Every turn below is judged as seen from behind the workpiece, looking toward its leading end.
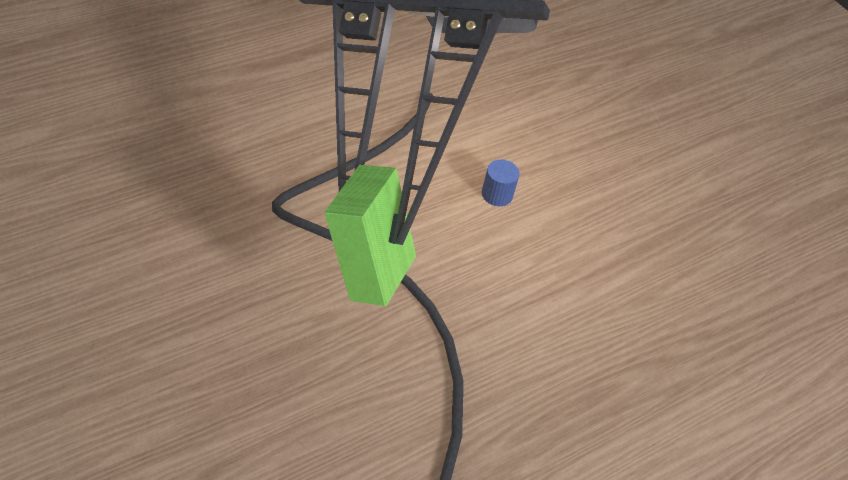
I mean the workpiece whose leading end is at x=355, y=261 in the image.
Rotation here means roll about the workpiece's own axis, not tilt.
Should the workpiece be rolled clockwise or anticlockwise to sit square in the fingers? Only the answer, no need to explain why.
anticlockwise

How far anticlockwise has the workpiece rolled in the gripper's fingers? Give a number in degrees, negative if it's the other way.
-3

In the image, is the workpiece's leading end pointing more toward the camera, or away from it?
toward
